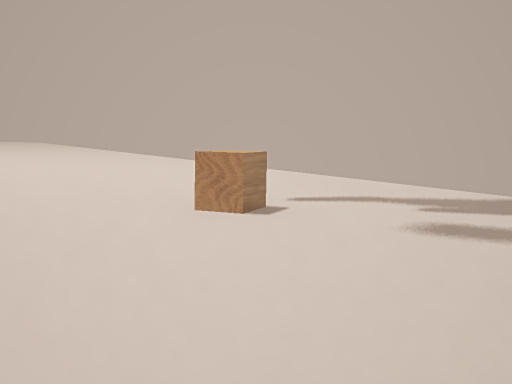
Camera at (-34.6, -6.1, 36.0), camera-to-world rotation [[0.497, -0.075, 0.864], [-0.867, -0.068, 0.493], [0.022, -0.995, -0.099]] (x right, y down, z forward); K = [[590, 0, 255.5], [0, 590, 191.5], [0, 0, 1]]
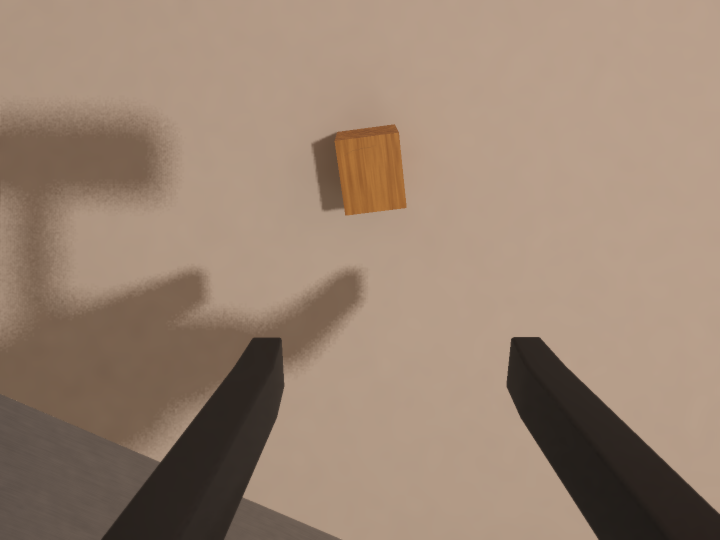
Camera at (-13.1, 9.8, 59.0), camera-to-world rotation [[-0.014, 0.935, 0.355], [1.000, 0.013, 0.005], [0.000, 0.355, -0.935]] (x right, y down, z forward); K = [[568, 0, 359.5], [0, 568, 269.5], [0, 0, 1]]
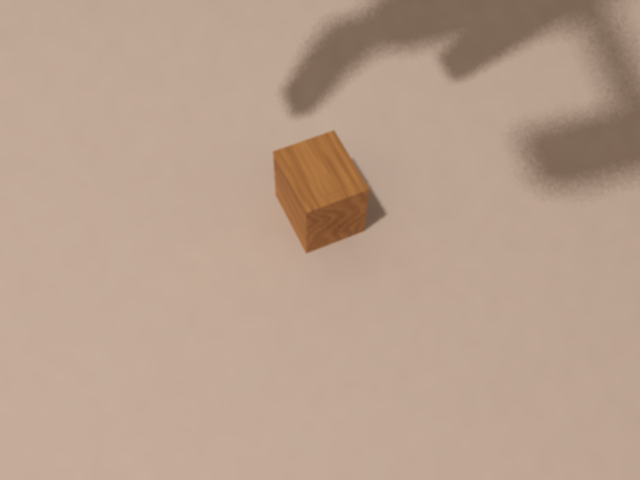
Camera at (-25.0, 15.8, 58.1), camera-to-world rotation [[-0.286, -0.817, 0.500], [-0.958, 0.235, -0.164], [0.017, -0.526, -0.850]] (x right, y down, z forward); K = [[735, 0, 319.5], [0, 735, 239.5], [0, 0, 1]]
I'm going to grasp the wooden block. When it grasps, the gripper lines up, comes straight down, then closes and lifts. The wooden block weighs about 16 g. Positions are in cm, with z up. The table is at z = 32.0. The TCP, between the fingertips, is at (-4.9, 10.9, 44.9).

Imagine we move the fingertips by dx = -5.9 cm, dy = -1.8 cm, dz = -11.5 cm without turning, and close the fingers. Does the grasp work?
No

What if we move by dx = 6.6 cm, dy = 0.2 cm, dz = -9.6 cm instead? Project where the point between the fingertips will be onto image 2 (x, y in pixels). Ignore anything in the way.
(382, 382)

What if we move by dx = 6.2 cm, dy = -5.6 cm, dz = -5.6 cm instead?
(248, 424)
